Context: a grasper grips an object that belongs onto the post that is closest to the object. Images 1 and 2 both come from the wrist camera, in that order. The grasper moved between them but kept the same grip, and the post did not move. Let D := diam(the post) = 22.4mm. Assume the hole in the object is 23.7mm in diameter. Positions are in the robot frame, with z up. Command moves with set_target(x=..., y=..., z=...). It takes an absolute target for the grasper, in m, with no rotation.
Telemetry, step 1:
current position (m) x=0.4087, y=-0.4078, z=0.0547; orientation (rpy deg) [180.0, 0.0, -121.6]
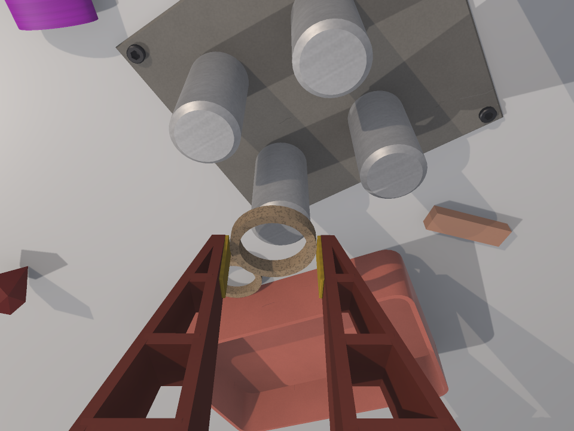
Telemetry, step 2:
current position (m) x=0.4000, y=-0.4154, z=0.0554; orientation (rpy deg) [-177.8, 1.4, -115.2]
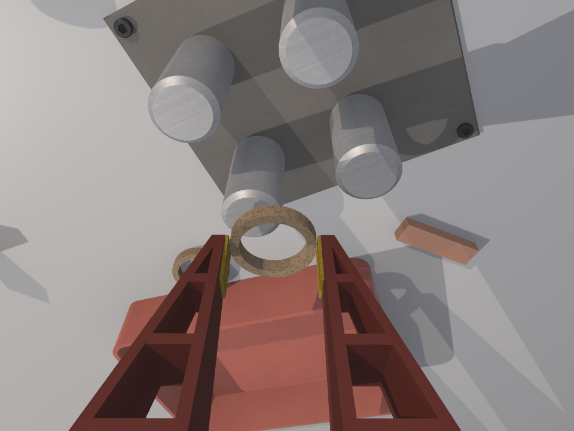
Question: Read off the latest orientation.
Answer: [-177.8, 1.4, -115.2]
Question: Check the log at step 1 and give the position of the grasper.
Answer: x=0.4087, y=-0.4078, z=0.0547
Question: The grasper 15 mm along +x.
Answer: set_target(x=0.4150, y=-0.4154, z=0.0554)
